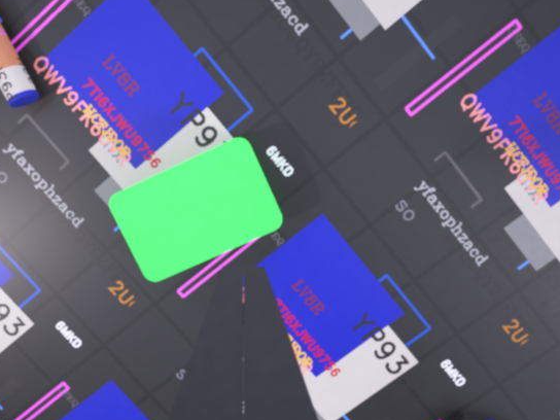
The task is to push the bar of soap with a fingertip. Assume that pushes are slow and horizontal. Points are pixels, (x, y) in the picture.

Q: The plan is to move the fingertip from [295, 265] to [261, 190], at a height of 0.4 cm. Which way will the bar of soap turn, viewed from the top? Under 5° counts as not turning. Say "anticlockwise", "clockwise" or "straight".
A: anticlockwise
